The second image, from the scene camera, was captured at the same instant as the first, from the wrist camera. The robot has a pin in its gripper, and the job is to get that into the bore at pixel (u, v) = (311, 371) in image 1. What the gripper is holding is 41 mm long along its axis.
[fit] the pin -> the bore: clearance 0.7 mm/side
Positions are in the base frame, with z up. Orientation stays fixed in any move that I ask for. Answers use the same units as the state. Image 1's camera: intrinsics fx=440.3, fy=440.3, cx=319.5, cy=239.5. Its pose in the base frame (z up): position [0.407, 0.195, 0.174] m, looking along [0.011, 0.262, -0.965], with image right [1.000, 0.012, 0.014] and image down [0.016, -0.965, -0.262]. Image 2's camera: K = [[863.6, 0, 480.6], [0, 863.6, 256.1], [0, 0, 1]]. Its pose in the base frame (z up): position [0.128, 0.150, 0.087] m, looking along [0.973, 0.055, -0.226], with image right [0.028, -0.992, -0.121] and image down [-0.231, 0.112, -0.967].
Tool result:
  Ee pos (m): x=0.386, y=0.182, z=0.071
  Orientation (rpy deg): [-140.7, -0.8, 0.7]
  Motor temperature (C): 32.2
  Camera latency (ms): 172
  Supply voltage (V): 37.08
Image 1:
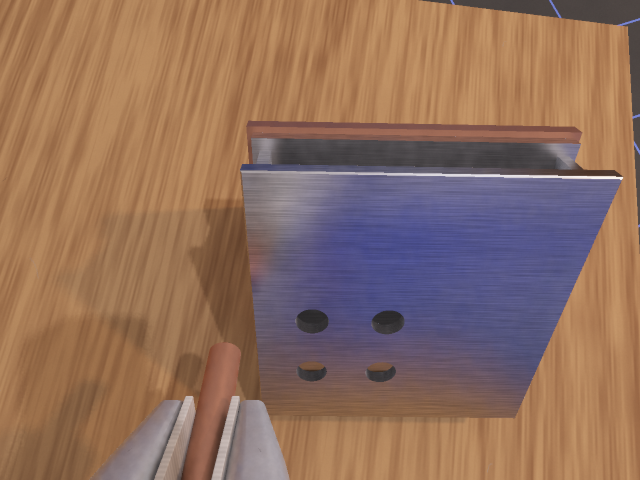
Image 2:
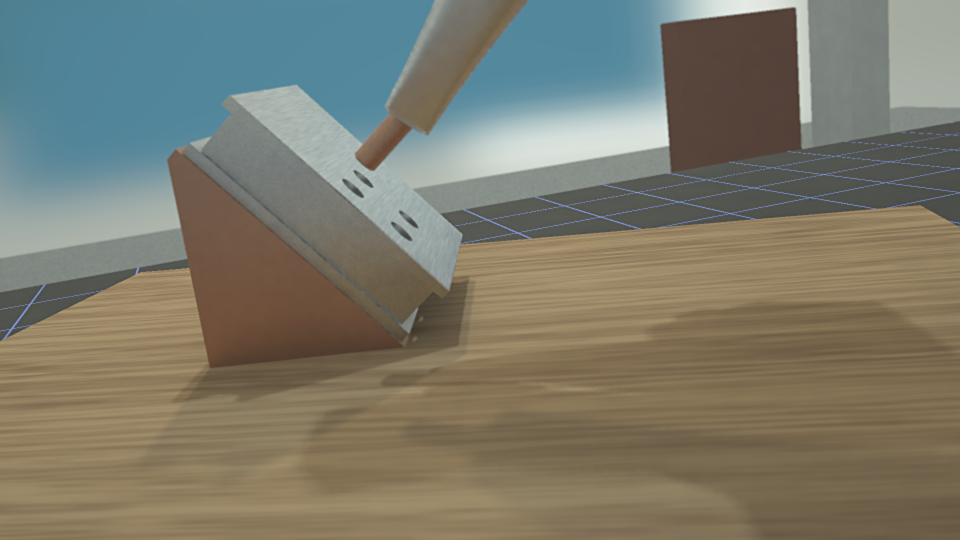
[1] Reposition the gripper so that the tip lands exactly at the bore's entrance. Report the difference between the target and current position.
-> x=0.022, y=-0.005, z=-0.026
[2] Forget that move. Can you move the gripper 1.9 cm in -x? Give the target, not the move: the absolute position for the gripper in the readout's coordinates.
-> x=0.367, y=0.182, z=0.071
